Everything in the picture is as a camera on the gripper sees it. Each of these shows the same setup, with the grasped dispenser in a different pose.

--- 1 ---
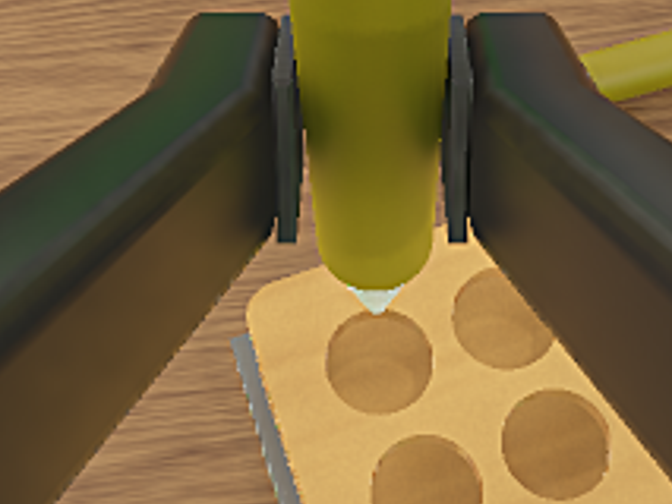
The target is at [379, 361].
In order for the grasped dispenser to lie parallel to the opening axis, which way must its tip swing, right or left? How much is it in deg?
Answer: 0°

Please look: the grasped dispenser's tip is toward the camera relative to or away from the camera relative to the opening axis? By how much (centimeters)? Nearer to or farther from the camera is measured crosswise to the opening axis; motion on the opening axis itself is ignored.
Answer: Away, 0.09 cm

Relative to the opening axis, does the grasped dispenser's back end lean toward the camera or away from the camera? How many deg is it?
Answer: 0°

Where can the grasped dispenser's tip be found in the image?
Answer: [376, 304]

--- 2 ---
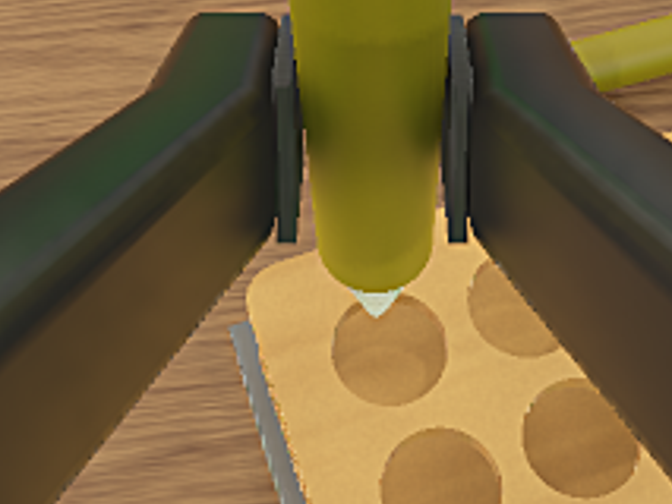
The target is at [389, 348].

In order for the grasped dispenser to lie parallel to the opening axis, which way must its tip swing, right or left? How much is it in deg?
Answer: 0°

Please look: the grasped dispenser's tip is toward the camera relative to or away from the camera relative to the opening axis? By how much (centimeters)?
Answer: Away, 0.34 cm

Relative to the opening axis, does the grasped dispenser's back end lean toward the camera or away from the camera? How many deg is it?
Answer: 0°

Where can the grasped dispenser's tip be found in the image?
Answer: [376, 307]

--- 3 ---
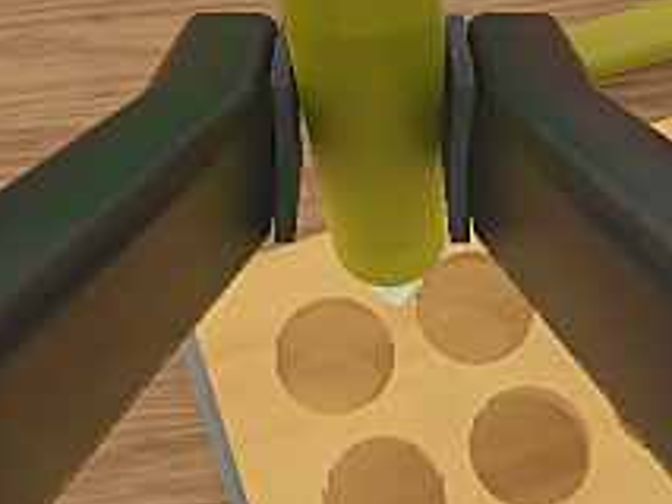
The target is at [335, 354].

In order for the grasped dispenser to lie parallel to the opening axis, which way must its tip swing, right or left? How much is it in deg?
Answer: Left, 3°

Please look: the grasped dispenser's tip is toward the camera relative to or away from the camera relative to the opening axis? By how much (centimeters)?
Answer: Away, 0.67 cm

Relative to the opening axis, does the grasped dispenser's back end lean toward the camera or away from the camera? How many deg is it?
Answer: 0°

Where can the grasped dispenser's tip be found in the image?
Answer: [396, 297]

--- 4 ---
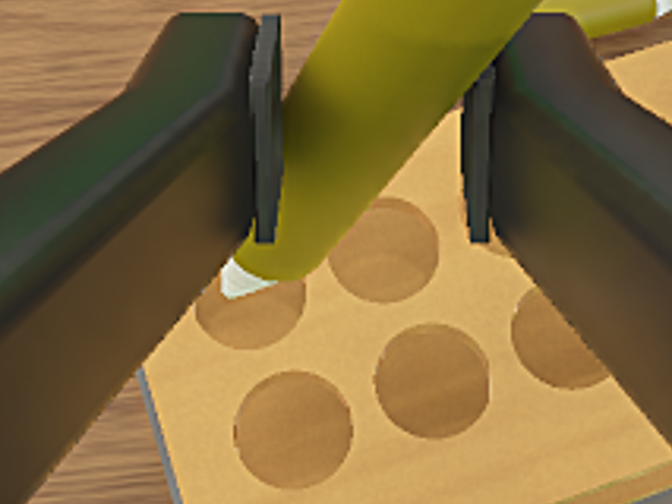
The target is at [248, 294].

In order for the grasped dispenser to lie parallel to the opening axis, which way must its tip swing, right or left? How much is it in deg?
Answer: Right, 16°

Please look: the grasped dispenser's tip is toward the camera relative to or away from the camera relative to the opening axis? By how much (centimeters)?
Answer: Toward, 0.20 cm

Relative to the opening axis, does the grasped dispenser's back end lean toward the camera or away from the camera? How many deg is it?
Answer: Toward, 5°

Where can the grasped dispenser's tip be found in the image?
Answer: [231, 289]

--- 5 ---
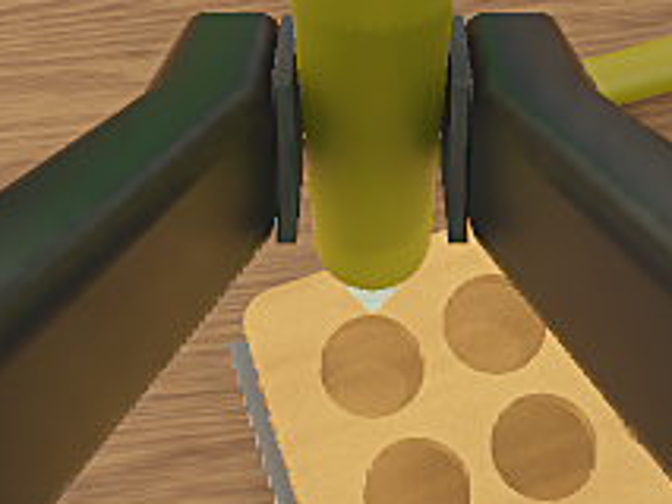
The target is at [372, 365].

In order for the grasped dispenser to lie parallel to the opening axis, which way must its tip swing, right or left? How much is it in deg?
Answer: 0°

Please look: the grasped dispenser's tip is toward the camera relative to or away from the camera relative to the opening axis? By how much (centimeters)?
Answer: 0.00 cm

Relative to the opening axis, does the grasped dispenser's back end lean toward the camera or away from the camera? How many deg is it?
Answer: 0°

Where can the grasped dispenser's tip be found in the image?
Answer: [372, 302]
